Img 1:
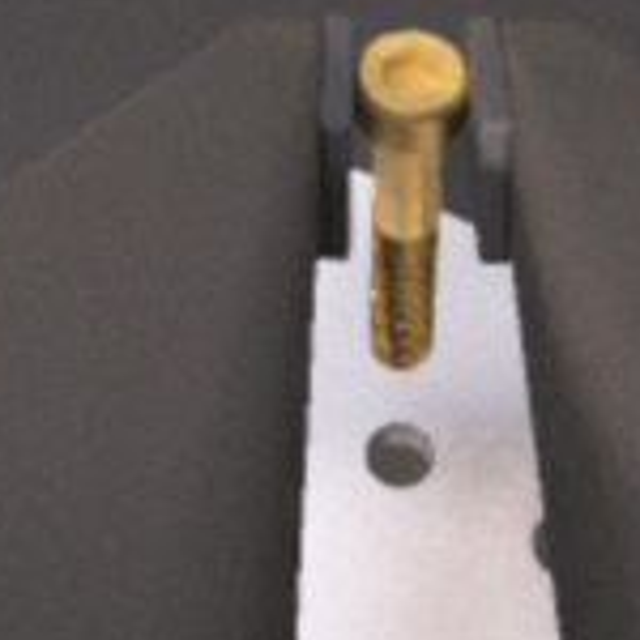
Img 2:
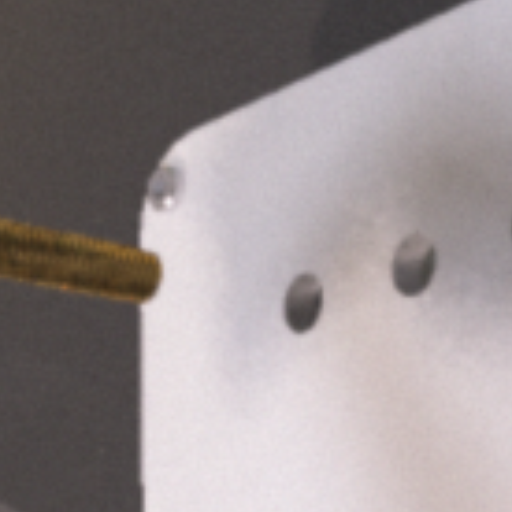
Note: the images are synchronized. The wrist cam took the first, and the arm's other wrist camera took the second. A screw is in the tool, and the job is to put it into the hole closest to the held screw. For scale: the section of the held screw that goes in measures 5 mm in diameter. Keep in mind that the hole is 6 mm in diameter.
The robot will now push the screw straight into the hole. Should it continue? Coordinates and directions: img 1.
Yes. It's lined up and straight, so guide it straight in.

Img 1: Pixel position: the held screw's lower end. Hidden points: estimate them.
[400, 344]

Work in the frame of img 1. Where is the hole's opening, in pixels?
[399, 454]

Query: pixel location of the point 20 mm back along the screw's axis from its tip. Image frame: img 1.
[407, 190]

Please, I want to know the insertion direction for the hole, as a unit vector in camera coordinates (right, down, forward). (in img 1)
[0.00, 0.69, 0.73]

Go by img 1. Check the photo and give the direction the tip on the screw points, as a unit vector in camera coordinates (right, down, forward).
[0.00, 0.71, 0.71]

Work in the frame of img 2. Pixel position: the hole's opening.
[303, 303]

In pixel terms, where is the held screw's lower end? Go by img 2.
[148, 277]

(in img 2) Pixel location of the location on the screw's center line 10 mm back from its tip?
[50, 258]

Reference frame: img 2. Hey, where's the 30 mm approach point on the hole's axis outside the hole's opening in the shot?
[29, 256]

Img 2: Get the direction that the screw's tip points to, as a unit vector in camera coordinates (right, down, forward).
[0.68, 0.20, 0.70]

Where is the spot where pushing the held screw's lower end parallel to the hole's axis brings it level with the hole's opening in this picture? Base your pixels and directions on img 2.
[302, 304]

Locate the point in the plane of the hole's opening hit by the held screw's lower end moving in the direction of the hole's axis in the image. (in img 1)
[398, 454]
